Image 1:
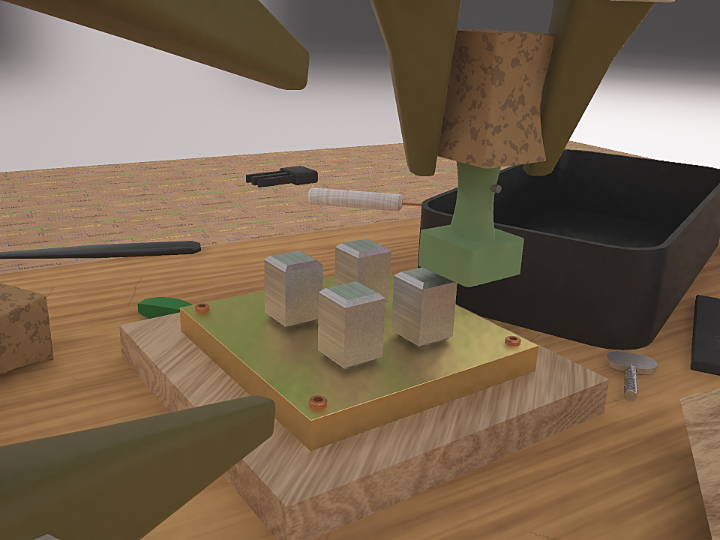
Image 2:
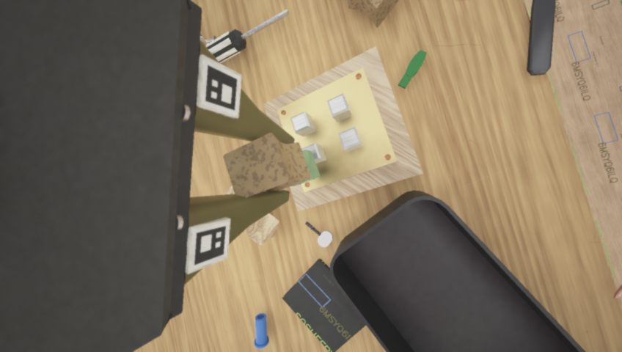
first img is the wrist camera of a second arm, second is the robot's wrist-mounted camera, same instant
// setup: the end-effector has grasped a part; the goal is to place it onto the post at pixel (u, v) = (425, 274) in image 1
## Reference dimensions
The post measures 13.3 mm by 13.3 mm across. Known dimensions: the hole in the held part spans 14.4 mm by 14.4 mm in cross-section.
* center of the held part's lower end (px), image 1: (468, 269)
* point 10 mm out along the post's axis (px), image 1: (428, 241)
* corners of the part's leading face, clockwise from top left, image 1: (416, 265), (469, 253), (522, 274), (467, 288)
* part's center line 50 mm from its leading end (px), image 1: (484, 96)
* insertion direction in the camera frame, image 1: [-0.03, 0.94, 0.34]
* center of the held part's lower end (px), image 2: (303, 168)
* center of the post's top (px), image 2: (309, 153)
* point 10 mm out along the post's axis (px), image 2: (305, 152)
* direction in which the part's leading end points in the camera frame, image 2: [0.31, -0.03, 0.95]
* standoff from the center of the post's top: 2.3 mm
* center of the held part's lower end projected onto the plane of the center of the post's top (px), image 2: (304, 168)
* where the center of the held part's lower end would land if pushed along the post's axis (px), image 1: (468, 277)
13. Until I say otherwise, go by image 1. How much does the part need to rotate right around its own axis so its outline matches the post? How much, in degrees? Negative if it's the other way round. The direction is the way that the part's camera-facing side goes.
-1
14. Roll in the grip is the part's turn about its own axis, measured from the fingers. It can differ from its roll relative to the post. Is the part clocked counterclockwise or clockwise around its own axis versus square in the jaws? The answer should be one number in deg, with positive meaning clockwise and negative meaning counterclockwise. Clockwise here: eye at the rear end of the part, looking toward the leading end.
-26
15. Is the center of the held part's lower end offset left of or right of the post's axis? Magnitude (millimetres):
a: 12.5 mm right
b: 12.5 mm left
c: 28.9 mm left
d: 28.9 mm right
a
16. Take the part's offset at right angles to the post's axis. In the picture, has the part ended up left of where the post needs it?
No
